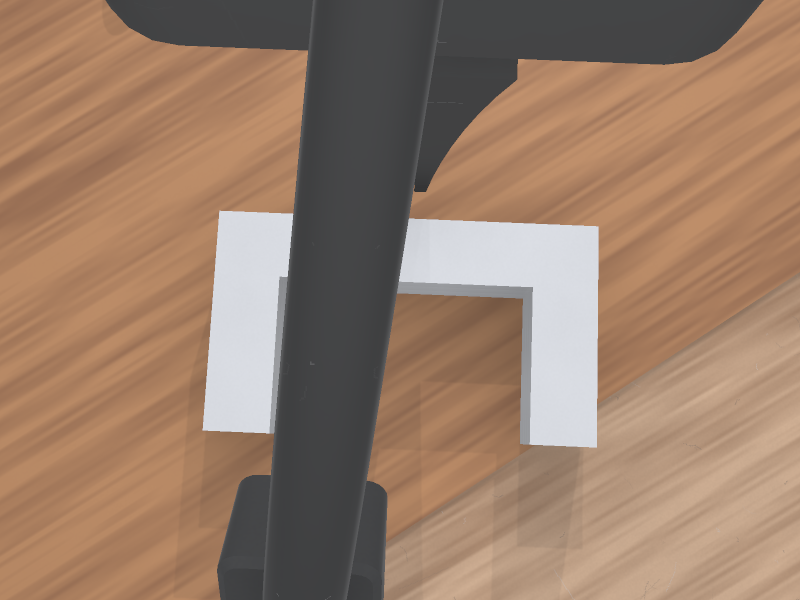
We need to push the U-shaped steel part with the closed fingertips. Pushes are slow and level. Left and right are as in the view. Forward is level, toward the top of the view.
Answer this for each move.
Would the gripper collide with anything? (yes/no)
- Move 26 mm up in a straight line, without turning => no
